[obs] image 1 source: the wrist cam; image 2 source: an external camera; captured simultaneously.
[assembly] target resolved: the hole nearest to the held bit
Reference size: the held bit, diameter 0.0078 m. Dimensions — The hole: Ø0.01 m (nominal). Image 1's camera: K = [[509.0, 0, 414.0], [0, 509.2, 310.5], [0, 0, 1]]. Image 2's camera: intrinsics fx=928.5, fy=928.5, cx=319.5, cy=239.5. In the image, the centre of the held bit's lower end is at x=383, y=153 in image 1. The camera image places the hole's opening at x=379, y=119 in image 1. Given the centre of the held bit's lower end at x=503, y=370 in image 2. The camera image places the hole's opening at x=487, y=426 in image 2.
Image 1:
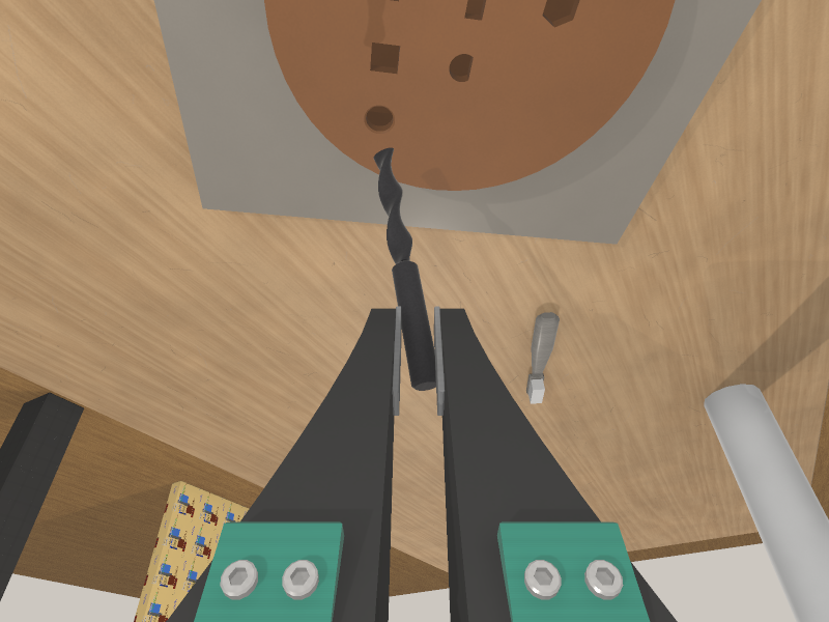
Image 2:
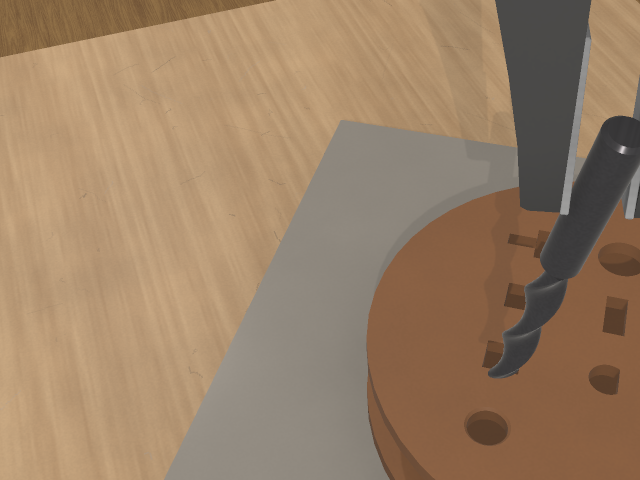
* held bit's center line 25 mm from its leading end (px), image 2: x=531, y=317
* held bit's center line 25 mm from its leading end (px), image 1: x=394, y=211
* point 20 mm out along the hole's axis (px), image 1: x=378, y=151
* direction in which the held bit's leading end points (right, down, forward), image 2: [-0.06, 0.55, 0.83]
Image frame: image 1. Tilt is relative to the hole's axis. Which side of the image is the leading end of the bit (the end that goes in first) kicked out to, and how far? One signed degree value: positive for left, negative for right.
9°
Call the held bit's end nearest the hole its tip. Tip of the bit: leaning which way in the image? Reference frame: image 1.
Left
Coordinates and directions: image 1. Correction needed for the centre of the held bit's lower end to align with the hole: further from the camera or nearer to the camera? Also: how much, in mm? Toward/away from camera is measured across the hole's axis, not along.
0.3 mm further
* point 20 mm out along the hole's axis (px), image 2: x=494, y=375
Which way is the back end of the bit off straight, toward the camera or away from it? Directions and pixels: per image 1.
Away from the camera, by 11°.
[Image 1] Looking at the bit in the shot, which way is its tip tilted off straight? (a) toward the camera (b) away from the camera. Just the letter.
a
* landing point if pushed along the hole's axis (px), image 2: x=494, y=426
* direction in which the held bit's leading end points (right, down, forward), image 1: [-0.16, -0.87, 0.47]
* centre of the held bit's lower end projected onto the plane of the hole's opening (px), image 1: x=384, y=119
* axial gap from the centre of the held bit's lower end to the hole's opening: 21.9 mm
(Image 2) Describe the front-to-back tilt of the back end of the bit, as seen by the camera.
Leaning toward the camera
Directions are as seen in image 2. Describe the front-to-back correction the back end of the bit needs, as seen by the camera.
Leaning away from the camera
